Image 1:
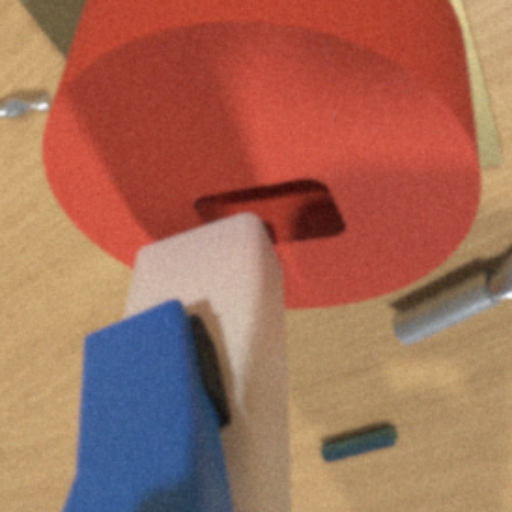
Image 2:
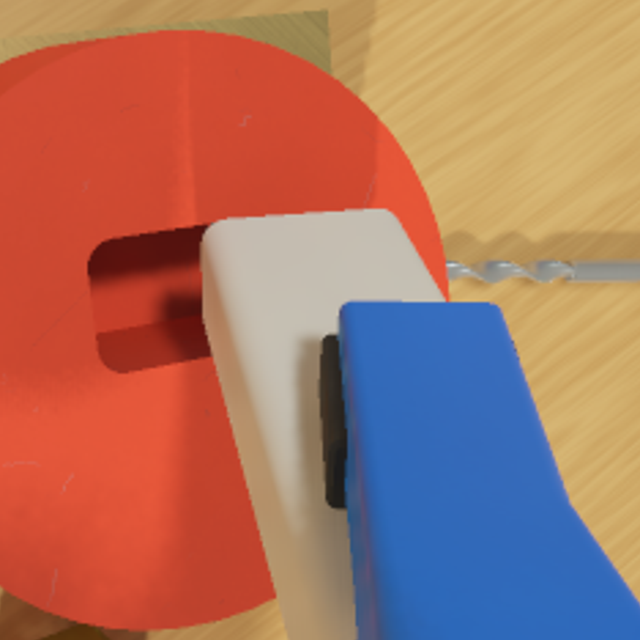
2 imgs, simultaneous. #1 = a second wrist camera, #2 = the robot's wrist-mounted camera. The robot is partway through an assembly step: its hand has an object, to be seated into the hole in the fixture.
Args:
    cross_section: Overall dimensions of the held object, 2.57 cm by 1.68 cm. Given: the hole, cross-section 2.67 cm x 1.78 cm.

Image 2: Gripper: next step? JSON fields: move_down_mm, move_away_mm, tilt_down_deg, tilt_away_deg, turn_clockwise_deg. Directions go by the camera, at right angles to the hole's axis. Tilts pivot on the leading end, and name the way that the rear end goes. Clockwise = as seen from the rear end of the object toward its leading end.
{"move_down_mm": 7.6, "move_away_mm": -10.2, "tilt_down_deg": -24, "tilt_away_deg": 4, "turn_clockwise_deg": 0}
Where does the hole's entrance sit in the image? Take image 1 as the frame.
(270, 216)
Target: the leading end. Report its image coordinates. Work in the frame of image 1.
(209, 265)
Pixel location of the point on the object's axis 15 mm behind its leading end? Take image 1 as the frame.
(206, 311)
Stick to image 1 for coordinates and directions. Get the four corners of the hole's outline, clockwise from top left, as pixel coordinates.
(187, 198), (322, 175), (351, 234), (225, 251)
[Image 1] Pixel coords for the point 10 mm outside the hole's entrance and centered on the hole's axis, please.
(265, 259)
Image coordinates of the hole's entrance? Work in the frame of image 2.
(189, 294)
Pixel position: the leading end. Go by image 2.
(300, 272)
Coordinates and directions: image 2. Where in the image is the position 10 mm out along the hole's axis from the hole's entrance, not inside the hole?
(217, 306)
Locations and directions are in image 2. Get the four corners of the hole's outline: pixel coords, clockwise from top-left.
(84, 242), (275, 213), (285, 342), (101, 378)
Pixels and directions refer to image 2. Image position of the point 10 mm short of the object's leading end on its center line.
(316, 312)
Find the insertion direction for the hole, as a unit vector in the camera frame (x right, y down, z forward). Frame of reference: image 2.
[-0.39, -0.22, 0.89]
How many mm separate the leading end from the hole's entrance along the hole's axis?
8 mm
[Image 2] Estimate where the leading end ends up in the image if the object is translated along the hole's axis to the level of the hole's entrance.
(274, 264)
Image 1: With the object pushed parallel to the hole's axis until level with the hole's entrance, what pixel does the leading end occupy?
(214, 231)
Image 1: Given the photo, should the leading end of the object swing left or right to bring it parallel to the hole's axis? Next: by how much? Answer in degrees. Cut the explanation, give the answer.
Right, 4°
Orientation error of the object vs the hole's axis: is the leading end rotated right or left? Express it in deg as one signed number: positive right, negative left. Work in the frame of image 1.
-4
